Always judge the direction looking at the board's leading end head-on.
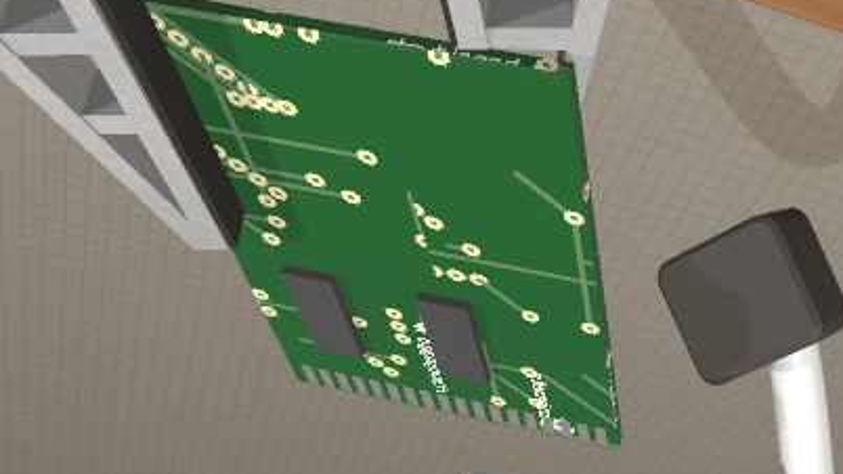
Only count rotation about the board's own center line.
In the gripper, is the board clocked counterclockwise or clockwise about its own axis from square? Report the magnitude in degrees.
counterclockwise, 14.0 deg
